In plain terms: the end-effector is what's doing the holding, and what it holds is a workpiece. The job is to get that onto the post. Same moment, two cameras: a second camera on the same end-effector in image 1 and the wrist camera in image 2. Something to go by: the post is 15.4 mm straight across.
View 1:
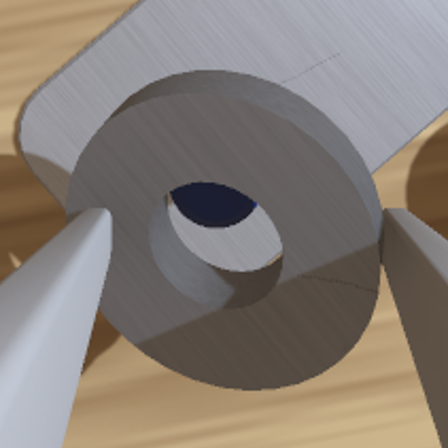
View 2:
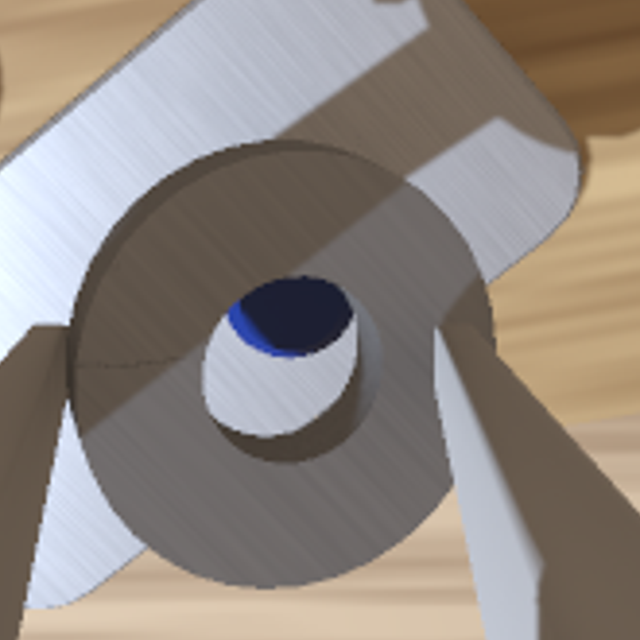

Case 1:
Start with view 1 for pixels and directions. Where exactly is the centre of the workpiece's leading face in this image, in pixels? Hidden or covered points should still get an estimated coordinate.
[229, 212]

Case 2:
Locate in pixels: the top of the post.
[216, 185]

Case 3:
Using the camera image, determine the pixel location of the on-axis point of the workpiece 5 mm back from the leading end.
[219, 234]

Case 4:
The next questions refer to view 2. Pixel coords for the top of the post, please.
[290, 304]

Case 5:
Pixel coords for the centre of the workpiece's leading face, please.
[273, 347]

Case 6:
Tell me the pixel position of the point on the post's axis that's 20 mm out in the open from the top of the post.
[296, 398]

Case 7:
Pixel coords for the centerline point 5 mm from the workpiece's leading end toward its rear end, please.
[286, 361]

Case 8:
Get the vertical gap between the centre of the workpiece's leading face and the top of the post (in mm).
10

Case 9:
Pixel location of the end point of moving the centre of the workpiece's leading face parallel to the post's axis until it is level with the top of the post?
[272, 304]

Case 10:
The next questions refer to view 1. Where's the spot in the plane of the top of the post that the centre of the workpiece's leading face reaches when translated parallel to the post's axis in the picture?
[229, 185]

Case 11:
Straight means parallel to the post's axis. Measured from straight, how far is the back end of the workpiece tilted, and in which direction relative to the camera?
11.1°, away from the camera

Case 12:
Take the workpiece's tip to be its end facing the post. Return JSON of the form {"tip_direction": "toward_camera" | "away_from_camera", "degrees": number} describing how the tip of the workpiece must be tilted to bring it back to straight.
{"tip_direction": "away_from_camera", "degrees": 11.1}

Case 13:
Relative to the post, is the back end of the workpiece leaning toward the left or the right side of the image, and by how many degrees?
Toward the left side, 14.9 degrees

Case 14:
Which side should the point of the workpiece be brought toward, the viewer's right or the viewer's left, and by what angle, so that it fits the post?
The viewer's left, 14.9°
